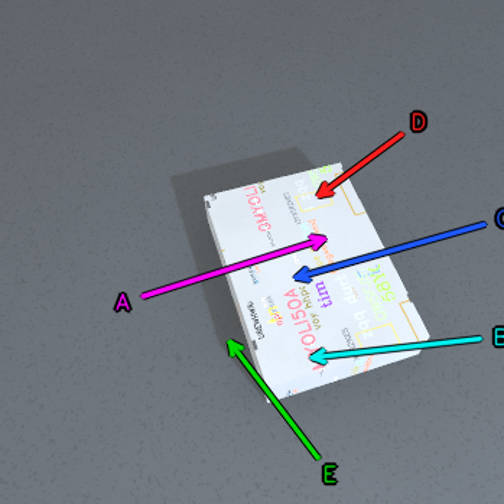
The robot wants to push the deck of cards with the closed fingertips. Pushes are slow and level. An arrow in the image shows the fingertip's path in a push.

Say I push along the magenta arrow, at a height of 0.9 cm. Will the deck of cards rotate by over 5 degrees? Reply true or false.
true
